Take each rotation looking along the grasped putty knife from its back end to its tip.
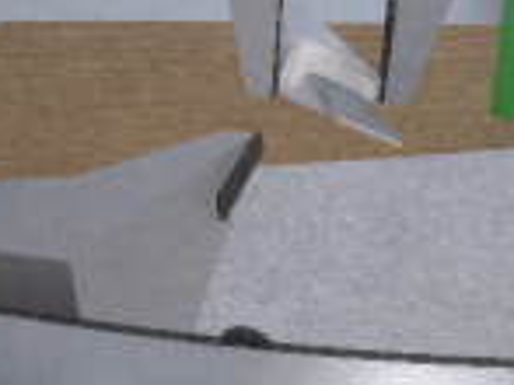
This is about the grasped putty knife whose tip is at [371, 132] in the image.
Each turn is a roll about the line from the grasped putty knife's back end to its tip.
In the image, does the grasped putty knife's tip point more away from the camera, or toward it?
Toward
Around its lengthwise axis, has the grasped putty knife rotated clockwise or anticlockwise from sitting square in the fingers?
Anticlockwise
